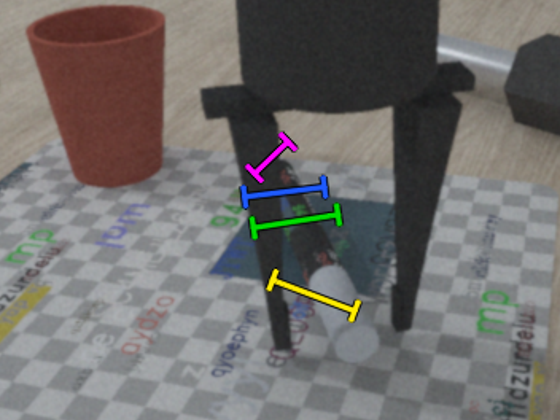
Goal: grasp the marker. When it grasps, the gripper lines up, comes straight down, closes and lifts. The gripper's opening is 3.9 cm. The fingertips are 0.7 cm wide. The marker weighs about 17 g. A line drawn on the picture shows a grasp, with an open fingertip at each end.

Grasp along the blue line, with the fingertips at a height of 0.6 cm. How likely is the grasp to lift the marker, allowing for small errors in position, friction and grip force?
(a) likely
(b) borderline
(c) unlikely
a
